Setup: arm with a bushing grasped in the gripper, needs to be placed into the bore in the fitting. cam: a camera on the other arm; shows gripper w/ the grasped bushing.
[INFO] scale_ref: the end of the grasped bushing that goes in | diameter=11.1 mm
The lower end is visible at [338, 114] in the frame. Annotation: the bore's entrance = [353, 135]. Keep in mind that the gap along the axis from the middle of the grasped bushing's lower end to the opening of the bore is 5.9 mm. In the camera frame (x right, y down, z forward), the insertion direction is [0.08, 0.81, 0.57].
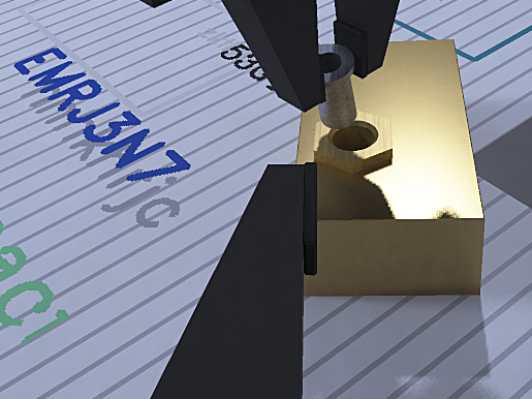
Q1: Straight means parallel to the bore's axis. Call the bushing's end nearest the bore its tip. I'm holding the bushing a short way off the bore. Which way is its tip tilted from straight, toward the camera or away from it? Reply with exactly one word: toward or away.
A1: away
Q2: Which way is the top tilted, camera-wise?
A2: Toward the camera.
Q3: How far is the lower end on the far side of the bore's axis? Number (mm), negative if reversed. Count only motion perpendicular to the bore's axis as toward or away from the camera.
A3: 2.8
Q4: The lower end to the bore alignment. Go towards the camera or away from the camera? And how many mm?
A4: 2.8 mm towards
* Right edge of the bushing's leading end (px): [356, 112]
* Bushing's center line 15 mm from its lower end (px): [331, 81]
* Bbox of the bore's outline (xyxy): [332, 122, 374, 148]
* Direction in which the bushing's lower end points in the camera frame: [0.17, 0.65, 0.74]
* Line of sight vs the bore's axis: 52°
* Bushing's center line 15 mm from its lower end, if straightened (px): [335, 73]
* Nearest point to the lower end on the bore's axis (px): [352, 119]
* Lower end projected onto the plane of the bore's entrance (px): [339, 130]
